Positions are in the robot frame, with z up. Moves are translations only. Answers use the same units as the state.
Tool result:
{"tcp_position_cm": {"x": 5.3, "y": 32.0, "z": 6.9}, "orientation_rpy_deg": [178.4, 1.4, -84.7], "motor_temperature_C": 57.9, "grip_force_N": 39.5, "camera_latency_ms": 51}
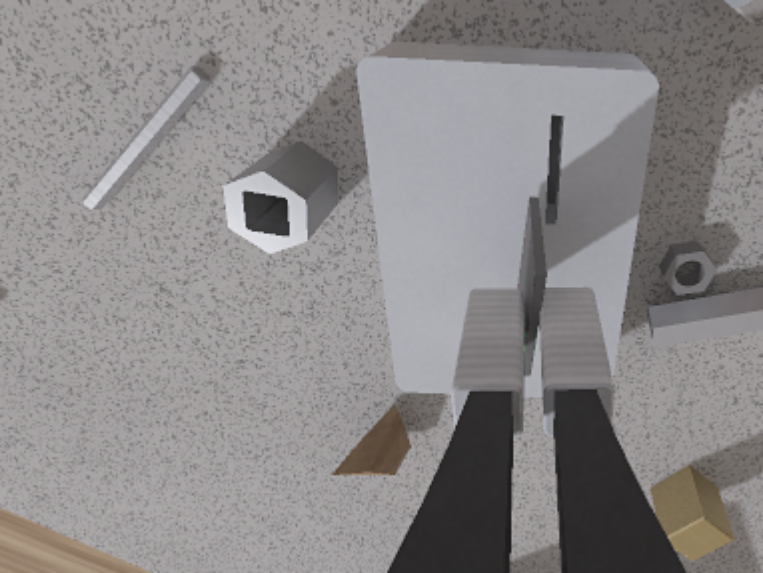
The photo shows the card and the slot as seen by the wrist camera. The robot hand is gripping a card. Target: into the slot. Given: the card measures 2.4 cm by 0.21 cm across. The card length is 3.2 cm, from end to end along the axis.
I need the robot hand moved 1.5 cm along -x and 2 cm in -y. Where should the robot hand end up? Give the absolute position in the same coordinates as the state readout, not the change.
{"x": 3.8, "y": 30.0, "z": 6.9}

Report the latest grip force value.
39.5 N
